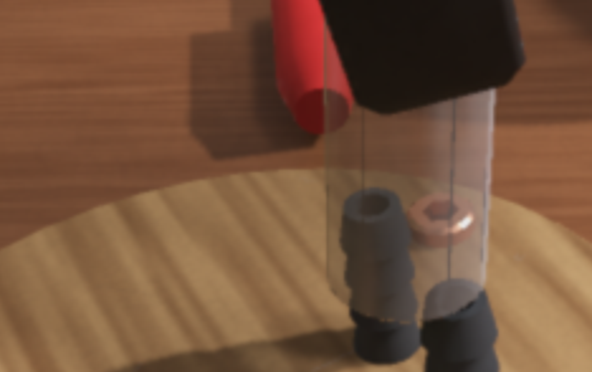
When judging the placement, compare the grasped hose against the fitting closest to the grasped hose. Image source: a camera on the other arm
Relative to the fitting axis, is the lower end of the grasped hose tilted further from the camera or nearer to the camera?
Nearer
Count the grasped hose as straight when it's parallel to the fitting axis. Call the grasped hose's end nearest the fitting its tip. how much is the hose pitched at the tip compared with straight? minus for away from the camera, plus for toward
+4°
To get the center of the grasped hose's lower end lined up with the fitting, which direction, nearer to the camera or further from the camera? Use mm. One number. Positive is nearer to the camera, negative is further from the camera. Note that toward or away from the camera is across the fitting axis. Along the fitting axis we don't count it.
-0.2
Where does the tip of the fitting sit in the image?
[455, 298]
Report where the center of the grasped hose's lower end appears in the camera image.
[406, 276]
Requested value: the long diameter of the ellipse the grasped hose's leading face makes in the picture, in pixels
158 px
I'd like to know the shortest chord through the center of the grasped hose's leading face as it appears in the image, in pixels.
92 px
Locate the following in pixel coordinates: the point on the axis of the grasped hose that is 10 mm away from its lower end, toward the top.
[408, 164]
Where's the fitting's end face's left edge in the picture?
[424, 301]
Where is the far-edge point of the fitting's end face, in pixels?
[453, 278]
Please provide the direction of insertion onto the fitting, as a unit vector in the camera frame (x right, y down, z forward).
[0.03, 0.84, 0.55]
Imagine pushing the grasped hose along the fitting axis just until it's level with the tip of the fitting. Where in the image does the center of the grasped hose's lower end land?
[409, 304]
